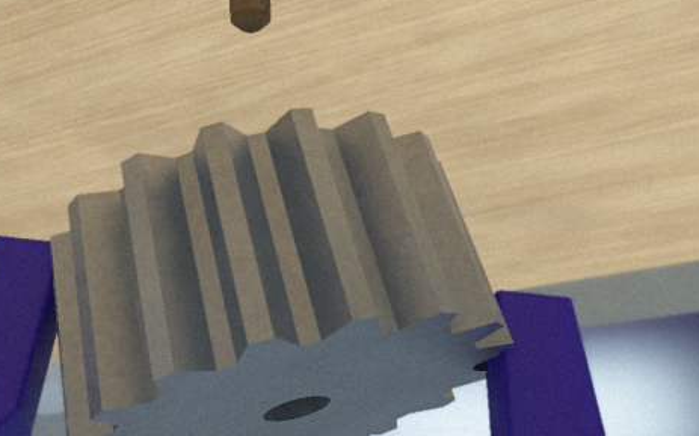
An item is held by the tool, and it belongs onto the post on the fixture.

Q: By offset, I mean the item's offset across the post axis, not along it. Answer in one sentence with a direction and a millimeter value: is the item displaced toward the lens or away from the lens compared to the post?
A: It is displaced 1 mm away from the lens.
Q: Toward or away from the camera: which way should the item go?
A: Toward the camera
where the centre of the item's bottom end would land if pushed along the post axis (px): (245, 31)
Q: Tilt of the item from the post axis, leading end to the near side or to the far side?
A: far side
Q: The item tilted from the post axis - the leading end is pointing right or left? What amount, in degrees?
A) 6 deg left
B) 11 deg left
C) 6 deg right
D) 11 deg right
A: B
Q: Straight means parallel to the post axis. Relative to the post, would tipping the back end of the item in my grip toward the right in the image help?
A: No
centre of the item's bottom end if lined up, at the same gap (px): (256, 216)
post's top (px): (250, 27)
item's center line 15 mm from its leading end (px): (278, 335)
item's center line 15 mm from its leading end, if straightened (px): (254, 342)
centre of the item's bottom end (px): (250, 220)
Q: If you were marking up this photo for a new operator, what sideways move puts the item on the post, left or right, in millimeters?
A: Right, 1 mm
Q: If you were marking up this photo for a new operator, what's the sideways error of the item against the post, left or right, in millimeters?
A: Left, 1 mm
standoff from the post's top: 0.028 m
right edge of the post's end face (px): (262, 26)
